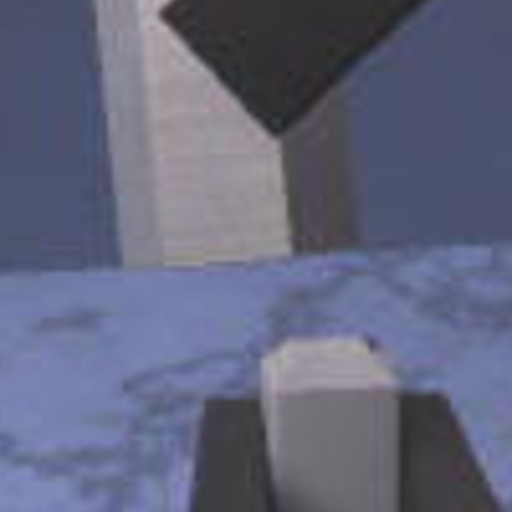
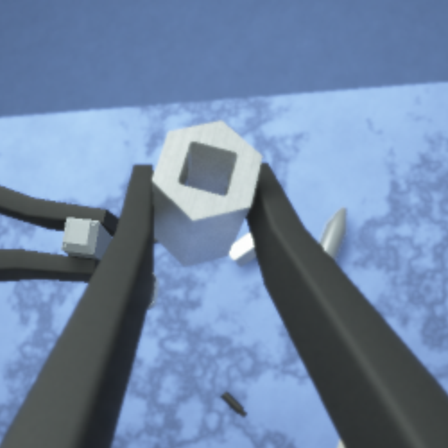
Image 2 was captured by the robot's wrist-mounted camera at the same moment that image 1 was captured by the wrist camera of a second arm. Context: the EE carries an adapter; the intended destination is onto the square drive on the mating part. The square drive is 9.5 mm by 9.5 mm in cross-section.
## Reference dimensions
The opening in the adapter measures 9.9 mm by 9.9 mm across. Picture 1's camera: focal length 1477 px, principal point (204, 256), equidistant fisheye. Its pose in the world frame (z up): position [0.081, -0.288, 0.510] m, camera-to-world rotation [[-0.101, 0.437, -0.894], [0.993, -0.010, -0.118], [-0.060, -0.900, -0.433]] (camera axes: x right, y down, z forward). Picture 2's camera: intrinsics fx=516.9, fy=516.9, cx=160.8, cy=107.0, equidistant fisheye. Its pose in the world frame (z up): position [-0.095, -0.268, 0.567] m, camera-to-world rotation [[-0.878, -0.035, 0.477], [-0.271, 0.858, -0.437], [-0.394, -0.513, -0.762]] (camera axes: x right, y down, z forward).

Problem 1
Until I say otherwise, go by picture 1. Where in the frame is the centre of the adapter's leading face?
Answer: (240, 260)
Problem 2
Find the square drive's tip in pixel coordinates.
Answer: (329, 347)
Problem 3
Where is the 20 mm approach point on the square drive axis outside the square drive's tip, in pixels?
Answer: (324, 73)
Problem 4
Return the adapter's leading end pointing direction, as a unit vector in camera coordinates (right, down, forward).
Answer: [0.11, 0.99, 0.04]
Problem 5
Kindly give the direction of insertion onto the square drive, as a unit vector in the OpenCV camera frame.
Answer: [0.03, 0.99, 0.16]
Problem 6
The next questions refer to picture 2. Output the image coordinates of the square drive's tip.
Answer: (78, 233)
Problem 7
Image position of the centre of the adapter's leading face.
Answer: (196, 226)
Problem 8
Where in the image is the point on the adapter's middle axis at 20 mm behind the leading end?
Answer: (202, 196)
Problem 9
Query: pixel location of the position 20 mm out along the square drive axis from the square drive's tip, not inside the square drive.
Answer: (54, 211)
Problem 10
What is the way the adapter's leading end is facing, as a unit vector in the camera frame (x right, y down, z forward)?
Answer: [-0.01, 0.53, 0.85]
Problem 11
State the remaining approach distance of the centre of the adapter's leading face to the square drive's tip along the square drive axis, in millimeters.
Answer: 2 mm
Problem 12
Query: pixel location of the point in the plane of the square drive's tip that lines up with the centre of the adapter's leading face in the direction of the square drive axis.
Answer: (196, 228)
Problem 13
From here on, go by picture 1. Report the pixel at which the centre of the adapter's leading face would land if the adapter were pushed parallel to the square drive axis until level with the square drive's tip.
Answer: (240, 277)
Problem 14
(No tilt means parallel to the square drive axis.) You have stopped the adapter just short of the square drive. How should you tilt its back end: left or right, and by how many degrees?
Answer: Right, 5°
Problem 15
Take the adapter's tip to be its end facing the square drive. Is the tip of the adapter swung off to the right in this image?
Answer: Yes.
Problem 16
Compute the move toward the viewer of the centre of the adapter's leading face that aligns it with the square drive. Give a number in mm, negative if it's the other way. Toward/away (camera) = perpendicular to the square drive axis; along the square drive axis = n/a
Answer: 31
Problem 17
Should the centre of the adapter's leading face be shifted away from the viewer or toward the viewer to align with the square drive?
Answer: toward
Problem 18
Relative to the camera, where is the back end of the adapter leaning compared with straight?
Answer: Away from the camera
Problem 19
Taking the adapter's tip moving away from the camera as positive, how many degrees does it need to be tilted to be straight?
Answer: 7°
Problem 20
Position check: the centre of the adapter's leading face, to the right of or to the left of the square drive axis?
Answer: left
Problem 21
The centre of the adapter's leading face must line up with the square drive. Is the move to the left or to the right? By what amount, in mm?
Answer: 7 mm right
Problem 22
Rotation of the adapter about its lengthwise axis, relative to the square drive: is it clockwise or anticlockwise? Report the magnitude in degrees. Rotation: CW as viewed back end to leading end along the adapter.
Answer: 10° clockwise
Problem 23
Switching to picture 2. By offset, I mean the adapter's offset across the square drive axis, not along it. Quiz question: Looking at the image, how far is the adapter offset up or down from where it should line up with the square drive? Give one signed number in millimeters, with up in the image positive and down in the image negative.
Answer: +1 mm
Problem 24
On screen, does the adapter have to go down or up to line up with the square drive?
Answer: Down
